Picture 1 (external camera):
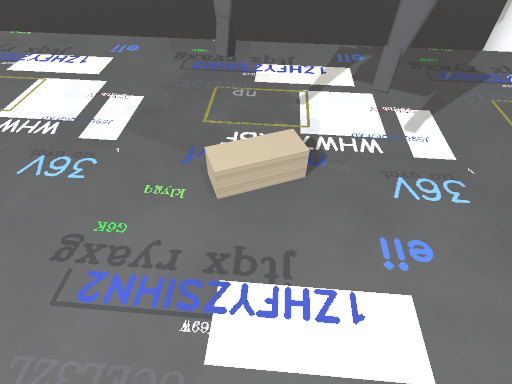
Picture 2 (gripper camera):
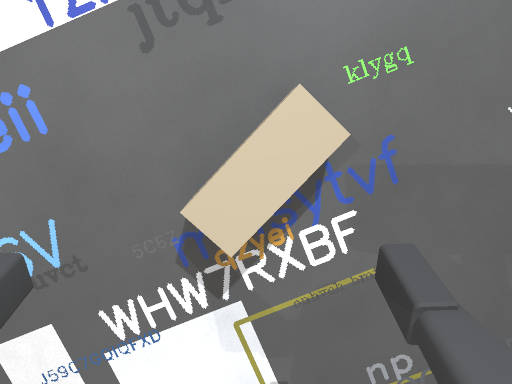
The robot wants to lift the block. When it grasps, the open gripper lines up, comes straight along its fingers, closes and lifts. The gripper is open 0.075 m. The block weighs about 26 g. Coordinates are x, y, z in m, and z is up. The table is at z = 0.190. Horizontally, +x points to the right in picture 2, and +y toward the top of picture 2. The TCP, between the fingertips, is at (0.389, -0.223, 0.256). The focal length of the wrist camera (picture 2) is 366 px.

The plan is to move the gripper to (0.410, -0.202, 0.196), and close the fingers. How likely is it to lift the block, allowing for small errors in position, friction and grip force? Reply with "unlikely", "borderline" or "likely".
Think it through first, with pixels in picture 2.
Open fingertips: (176, 151) and (378, 148)
Their height above the table: 0.006 m
Way in: clear.
The fingers overlap it by 0.017 m from their tips.
Width at the pads: 0.032 m
Once gripped, the pads press on it about 5° from head-on.
Weight: about 26 g
Center of mass: (262, 170)
The pads can hold that.
Answer: likely
